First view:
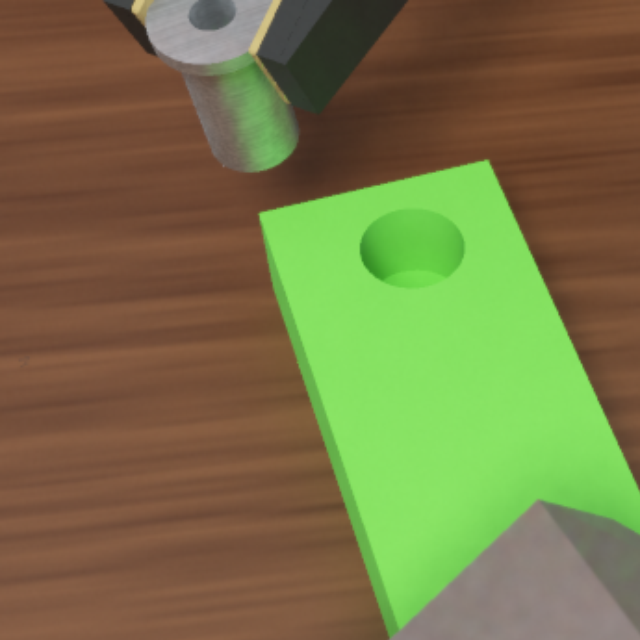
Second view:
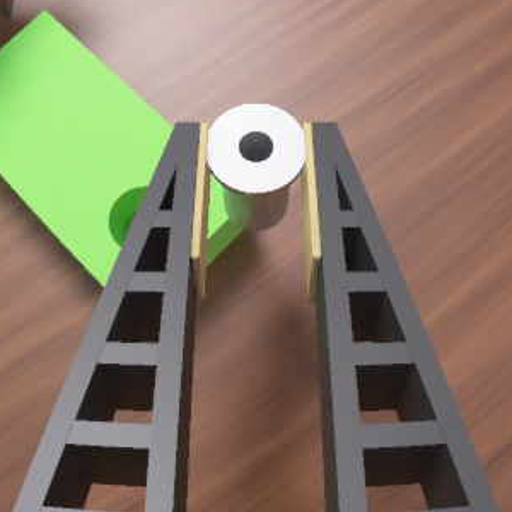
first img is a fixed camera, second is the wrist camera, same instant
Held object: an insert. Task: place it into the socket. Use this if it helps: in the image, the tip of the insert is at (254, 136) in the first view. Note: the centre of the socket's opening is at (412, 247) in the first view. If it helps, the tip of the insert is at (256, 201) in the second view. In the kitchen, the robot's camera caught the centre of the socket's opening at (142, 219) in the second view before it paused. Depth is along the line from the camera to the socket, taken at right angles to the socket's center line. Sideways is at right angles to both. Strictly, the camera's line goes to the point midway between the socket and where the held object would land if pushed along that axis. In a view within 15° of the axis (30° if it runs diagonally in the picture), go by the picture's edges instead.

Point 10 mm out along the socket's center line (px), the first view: (409, 198)
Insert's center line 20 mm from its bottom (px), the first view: (218, 29)
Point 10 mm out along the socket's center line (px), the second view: (133, 205)
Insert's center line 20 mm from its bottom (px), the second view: (256, 154)
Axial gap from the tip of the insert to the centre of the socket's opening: 10.5 mm
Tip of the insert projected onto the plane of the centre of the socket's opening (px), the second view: (258, 216)
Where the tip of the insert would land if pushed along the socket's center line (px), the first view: (264, 189)
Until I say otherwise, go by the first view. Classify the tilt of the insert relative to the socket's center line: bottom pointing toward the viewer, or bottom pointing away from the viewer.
Away
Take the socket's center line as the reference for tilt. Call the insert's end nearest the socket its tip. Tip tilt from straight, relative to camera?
4° away from the camera.
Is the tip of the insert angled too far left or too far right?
Too far right
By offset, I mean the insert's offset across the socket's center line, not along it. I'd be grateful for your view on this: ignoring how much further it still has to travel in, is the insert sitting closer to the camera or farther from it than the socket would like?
farther
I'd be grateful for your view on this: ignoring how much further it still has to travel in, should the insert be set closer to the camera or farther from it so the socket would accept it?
closer
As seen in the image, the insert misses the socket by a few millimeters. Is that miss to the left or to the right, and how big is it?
To the left, 20.6 mm
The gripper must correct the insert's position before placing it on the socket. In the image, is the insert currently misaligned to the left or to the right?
To the left
